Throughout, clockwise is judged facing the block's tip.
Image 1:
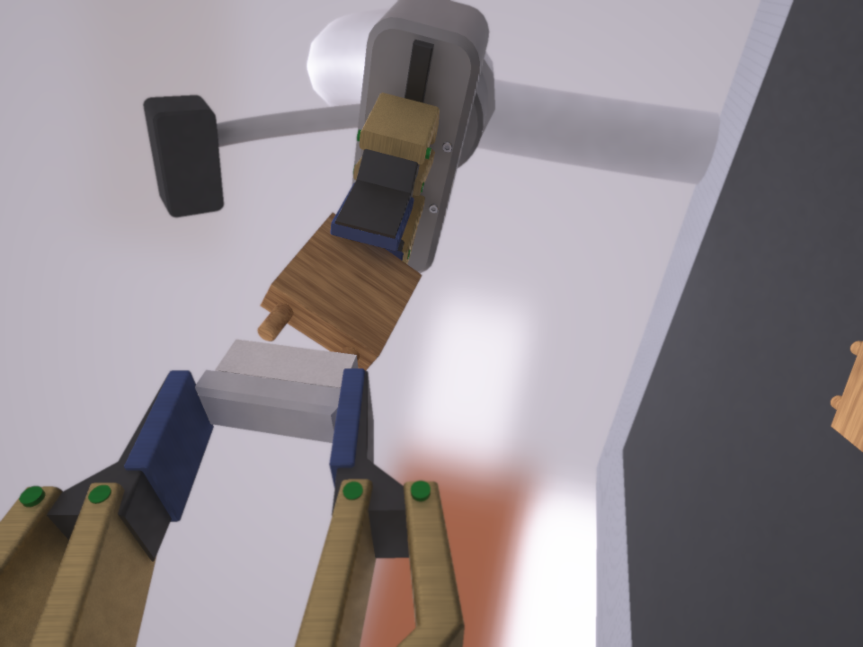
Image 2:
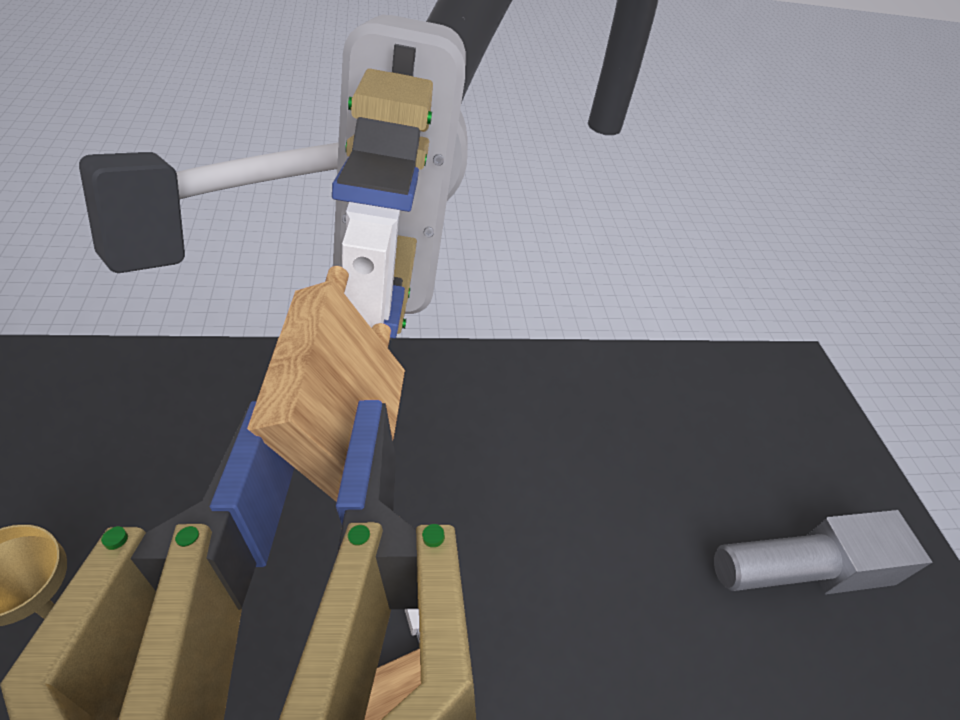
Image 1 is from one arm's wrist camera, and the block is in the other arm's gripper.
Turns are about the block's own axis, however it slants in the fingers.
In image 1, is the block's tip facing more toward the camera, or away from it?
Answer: Toward
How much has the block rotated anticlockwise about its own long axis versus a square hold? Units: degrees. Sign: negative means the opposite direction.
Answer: -21
